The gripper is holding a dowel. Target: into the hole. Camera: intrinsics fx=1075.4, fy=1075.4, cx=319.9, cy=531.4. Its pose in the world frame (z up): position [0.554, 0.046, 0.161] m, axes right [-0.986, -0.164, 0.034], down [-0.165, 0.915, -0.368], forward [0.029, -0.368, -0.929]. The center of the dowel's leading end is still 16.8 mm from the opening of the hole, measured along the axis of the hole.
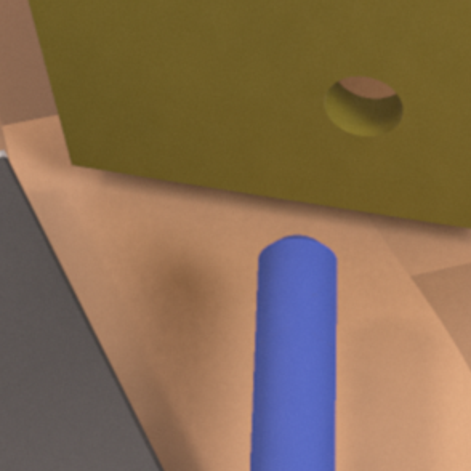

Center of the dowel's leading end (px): (298, 250)
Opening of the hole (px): (363, 107)
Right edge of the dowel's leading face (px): (323, 252)
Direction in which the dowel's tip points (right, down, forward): [0.01, -0.94, 0.34]
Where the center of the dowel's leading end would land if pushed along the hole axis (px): (323, 129)

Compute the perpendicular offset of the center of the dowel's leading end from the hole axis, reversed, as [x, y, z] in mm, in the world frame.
[-4.3, 0.0, 4.3]

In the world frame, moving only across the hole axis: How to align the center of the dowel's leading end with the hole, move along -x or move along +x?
-x

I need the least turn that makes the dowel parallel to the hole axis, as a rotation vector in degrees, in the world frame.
[2, 0, -9]

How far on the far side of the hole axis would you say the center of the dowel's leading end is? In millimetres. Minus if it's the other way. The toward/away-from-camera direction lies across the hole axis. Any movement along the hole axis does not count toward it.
4.7

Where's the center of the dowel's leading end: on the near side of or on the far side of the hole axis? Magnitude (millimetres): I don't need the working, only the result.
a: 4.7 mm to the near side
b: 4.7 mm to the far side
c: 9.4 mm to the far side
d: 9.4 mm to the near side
b

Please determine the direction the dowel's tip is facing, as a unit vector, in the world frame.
[0.15, -0.99, 0.03]

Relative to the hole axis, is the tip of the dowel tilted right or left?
Left

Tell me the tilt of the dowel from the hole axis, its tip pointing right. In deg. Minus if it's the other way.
-9
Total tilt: 9°
